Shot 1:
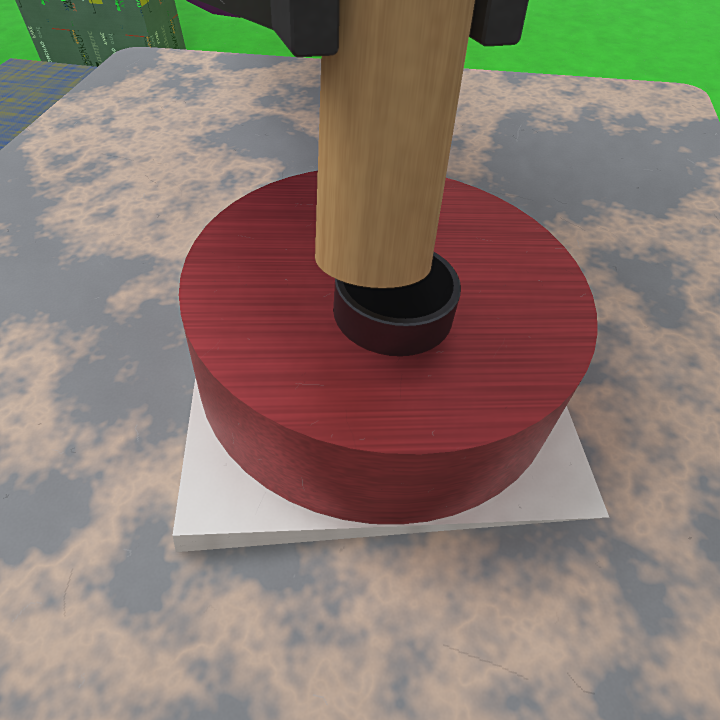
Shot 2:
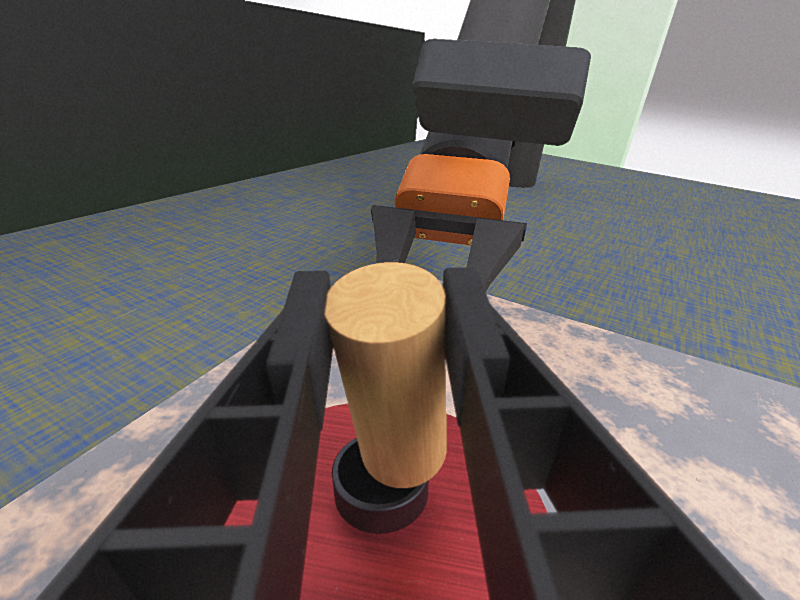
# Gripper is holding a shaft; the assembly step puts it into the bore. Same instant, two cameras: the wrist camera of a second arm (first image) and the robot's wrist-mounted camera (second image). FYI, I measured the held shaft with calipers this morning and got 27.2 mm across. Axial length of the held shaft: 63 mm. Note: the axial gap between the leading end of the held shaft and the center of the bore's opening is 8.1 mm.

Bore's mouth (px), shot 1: (398, 279)
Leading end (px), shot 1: (373, 259)
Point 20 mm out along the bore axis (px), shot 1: (409, 210)
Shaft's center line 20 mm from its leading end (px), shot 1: (381, 174)
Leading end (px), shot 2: (403, 446)
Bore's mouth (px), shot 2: (380, 466)
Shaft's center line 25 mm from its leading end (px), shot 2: (397, 399)
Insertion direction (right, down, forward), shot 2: [0.01, 0.88, 0.48]
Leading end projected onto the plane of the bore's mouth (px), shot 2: (403, 464)
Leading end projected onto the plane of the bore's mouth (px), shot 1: (370, 285)
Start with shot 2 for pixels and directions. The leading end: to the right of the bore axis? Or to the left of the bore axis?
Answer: Right
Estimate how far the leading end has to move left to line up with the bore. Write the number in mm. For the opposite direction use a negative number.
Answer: 7.6
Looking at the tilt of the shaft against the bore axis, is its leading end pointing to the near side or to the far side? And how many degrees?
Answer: 13 degrees to the far side
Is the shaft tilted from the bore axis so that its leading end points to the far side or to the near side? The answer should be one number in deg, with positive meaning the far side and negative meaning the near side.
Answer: 13
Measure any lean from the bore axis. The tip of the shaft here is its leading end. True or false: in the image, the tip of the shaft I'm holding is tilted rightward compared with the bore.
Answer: True
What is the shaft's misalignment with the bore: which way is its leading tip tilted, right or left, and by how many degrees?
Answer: Right, 4 degrees
